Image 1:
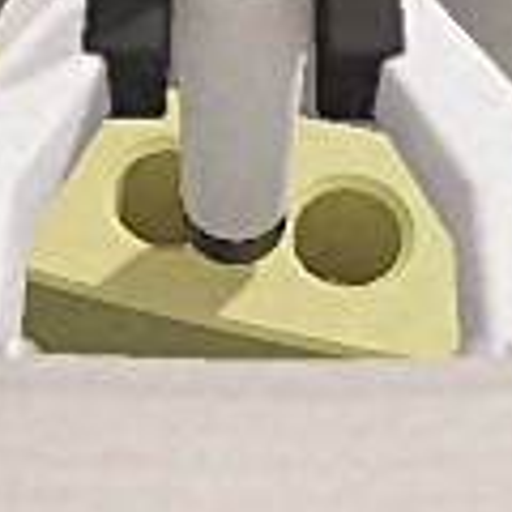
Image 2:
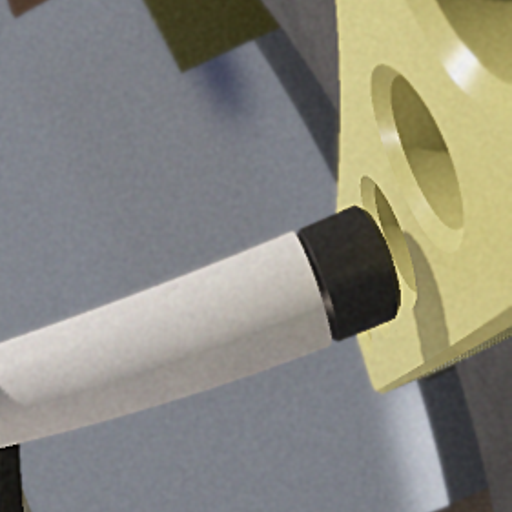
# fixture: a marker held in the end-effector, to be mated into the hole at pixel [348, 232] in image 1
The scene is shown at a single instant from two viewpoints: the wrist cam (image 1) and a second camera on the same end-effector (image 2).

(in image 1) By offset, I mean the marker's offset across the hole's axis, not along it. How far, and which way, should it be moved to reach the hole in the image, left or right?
16.8 mm right
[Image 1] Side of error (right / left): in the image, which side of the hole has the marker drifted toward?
Left
